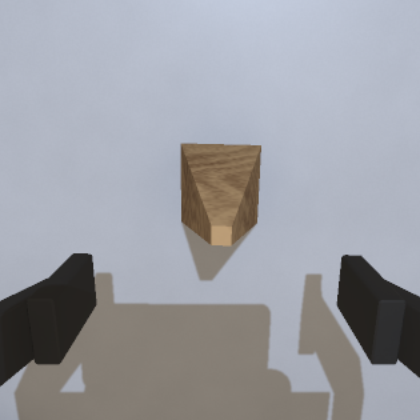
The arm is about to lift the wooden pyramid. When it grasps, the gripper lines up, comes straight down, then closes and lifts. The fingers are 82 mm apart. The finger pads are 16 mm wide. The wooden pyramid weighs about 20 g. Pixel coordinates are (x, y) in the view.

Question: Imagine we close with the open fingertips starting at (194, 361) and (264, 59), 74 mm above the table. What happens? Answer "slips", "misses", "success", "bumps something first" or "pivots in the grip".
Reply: success
